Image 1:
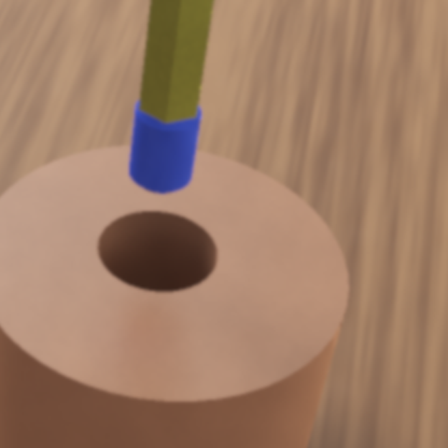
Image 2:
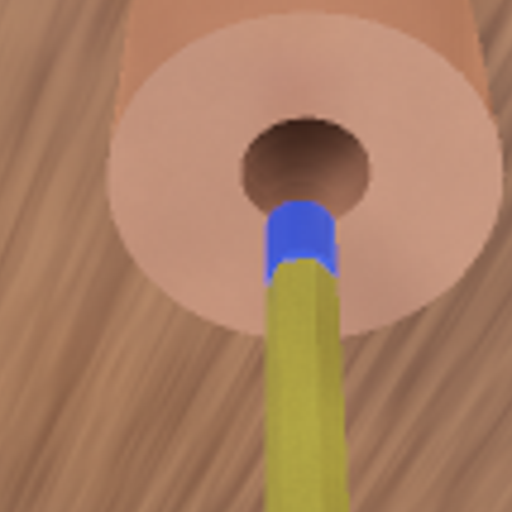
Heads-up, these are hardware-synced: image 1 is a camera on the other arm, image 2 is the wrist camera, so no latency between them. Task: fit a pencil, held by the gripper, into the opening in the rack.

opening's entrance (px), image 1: (157, 250)
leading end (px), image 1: (159, 178)
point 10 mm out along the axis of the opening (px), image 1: (165, 190)
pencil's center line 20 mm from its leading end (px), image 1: (177, 41)
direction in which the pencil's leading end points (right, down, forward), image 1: [-0.05, 0.70, 0.71]
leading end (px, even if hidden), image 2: (300, 223)
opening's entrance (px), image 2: (305, 173)
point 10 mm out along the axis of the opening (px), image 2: (307, 221)
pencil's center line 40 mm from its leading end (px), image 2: (306, 464)
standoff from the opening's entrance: 11.5 mm
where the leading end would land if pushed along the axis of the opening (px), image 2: (299, 168)
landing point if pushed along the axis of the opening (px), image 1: (150, 247)
